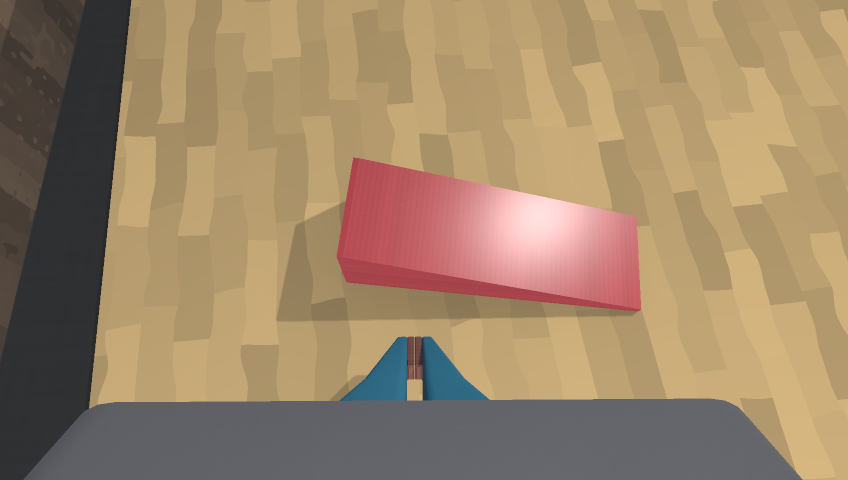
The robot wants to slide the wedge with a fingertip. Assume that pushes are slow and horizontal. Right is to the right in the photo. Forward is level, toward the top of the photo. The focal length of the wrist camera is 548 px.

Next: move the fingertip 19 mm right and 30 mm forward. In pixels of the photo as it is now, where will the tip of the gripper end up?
[471, 253]

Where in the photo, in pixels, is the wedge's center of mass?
[458, 237]

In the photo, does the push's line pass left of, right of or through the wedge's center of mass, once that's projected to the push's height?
Right of it

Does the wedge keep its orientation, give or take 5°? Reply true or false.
false

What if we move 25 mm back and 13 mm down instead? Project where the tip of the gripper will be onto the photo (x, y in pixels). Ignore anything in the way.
[414, 427]

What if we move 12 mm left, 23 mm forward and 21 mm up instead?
[373, 249]

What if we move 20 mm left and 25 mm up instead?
[340, 324]

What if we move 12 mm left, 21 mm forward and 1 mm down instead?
[378, 280]
